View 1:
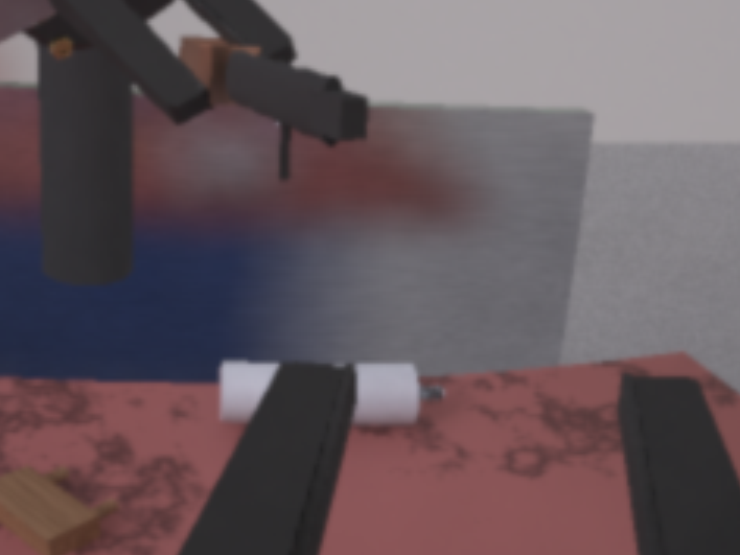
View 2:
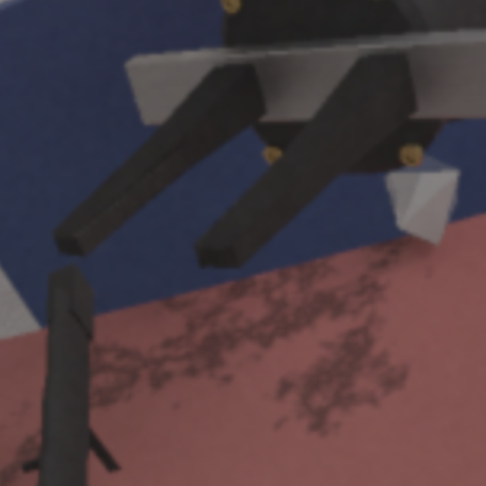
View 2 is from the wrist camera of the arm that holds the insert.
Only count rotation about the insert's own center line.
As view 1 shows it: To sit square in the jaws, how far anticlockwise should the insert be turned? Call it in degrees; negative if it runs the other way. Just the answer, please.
+29.3
